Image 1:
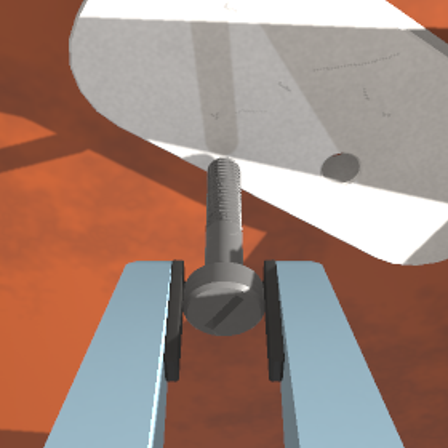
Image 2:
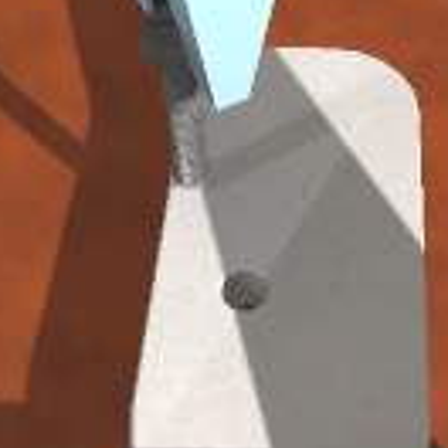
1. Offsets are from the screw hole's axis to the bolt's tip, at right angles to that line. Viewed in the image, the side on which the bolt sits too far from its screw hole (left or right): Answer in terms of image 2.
Left

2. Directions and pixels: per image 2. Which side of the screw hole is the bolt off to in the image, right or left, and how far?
Left, 6 mm

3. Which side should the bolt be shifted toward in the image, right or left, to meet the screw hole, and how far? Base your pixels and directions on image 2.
Right, 6 mm

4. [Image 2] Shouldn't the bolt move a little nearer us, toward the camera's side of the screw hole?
Yes

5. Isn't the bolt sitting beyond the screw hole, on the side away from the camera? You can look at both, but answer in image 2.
Yes
